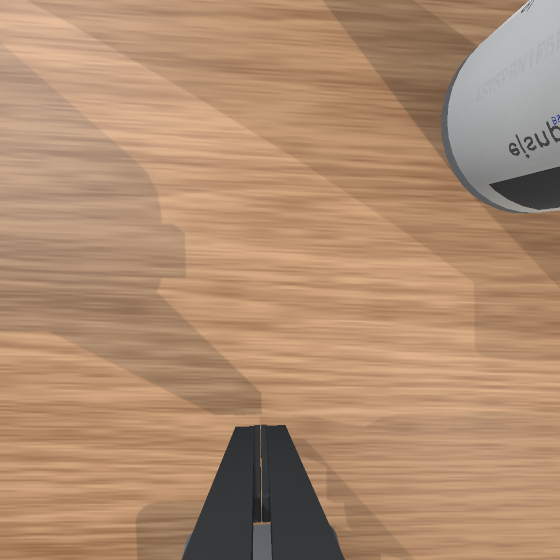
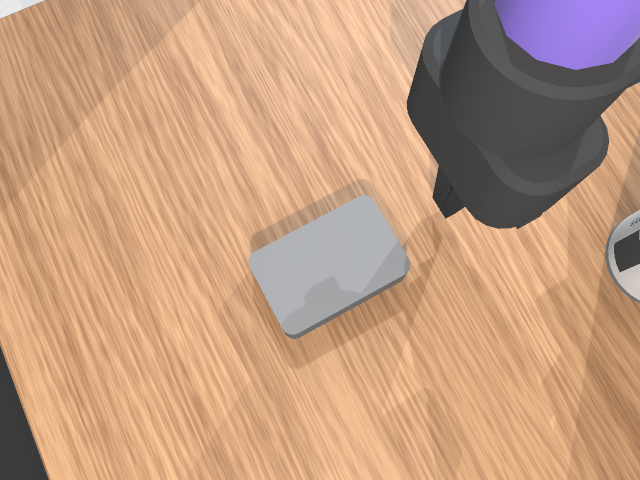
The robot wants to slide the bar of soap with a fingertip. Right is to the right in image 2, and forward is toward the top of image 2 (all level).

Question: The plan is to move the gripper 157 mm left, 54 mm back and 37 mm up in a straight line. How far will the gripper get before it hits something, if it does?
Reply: About 42 mm
